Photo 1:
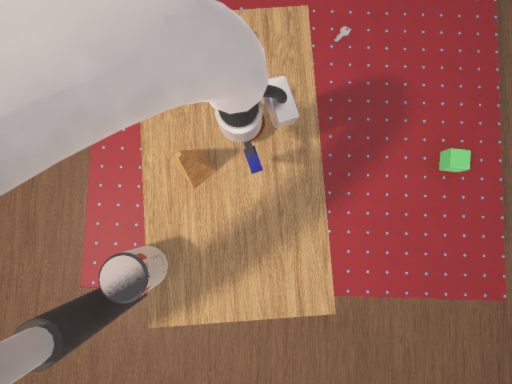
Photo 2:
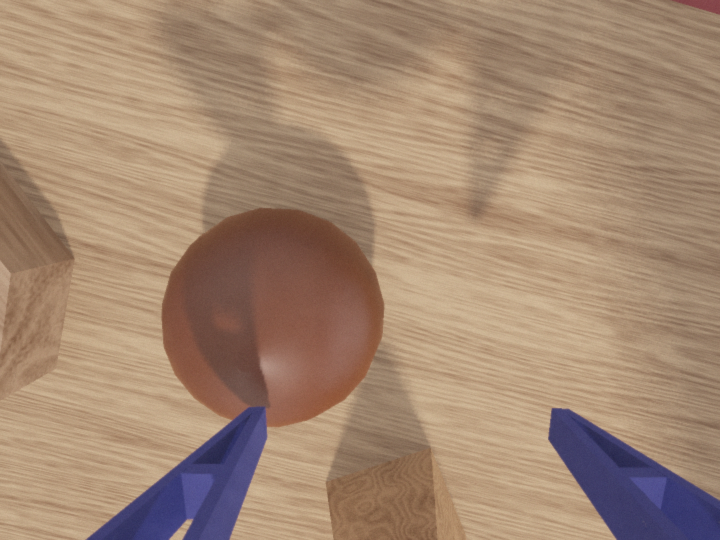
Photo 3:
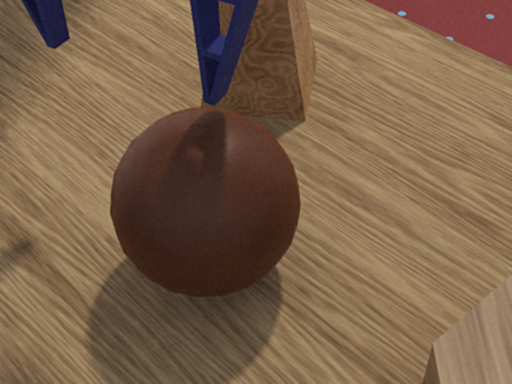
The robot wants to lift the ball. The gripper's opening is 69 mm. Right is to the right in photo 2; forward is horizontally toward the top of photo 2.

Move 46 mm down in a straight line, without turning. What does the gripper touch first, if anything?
The ball
